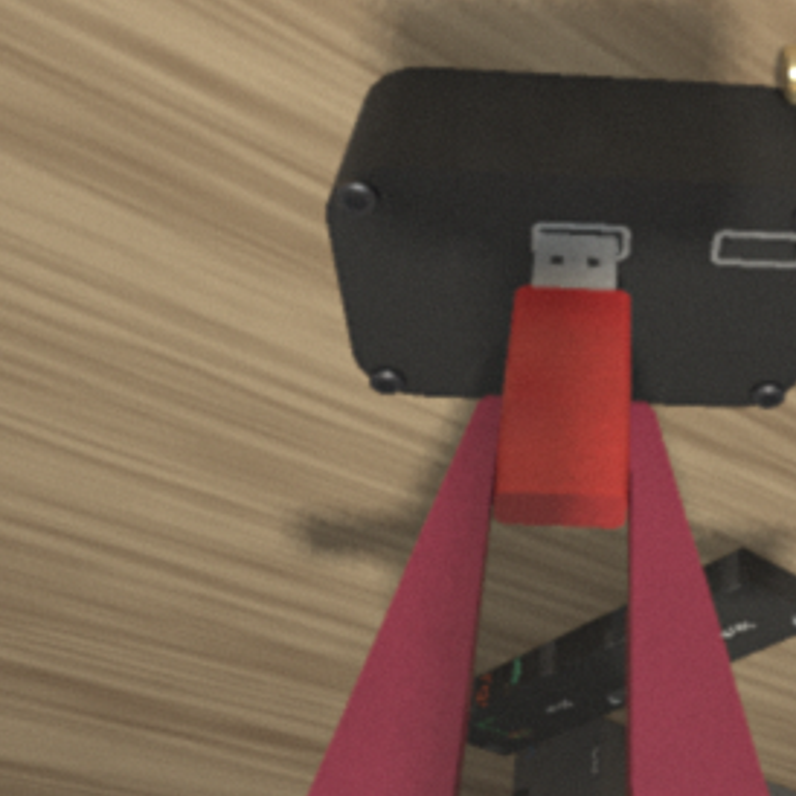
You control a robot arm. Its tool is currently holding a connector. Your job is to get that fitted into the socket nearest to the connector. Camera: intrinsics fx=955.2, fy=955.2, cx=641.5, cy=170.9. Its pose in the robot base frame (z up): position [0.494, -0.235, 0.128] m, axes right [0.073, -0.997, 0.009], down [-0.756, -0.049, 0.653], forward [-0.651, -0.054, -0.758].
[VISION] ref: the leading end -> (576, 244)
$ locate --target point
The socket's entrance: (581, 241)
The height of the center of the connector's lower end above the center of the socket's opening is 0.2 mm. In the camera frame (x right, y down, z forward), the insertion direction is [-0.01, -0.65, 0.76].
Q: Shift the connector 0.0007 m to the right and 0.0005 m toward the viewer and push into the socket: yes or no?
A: Yes. It's already straight, so go ahead.

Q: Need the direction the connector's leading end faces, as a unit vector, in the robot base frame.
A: [0.00, 0.00, -1.00]

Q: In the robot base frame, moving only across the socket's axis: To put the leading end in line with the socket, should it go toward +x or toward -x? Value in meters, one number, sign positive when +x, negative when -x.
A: 0.0005

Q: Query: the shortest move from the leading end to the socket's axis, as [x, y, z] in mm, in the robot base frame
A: [0.5, -0.7, 0.0]
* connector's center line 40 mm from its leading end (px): (562, 481)
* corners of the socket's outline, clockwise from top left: (539, 227), (624, 231), (622, 255), (539, 251)
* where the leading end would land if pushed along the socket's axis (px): (576, 243)
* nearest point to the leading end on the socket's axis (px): (581, 242)
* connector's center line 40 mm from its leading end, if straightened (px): (562, 481)
